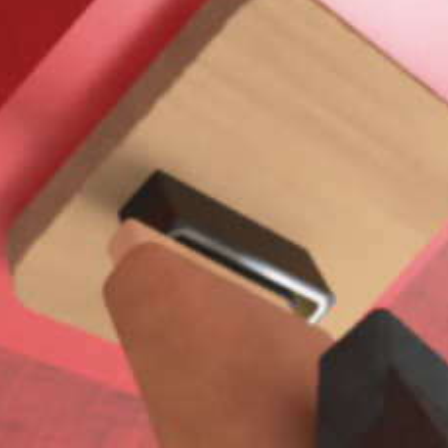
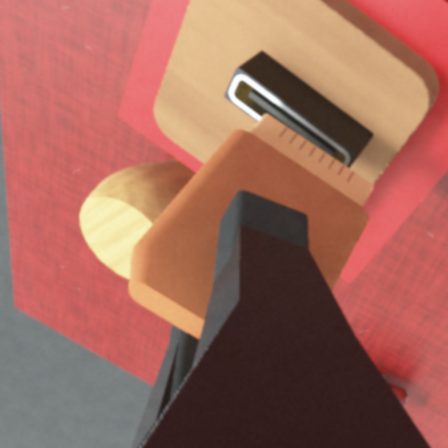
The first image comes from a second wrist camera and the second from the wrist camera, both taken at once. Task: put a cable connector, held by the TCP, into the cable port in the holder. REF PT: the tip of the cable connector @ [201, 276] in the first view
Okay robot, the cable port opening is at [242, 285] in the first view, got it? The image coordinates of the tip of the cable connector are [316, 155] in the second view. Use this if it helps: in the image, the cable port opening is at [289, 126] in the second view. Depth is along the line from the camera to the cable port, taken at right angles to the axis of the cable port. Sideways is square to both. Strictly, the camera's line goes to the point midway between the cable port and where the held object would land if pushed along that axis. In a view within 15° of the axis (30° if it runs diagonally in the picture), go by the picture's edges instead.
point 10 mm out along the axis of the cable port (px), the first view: [265, 336]
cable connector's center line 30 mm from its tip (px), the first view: [288, 431]
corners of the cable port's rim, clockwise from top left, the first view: [178, 231], [323, 304], [298, 331], [150, 263]
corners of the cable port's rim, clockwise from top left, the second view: [240, 77], [347, 156], [336, 173], [231, 95]
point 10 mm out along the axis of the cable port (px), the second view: [269, 145]
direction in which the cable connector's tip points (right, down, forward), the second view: [0.35, -0.69, 0.64]
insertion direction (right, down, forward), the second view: [0.35, -0.58, 0.74]
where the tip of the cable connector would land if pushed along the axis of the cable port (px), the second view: [322, 149]
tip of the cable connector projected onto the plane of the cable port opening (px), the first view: [195, 262]
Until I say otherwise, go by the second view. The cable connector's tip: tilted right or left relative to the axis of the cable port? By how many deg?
left, 5°
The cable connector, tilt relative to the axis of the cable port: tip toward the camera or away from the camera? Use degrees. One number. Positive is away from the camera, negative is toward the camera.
-7
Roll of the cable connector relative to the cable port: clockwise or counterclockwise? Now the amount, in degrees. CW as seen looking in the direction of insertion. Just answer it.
0°
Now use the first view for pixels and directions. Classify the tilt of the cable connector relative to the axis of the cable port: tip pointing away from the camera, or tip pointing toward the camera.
away
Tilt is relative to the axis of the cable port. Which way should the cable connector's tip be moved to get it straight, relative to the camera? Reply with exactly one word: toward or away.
toward
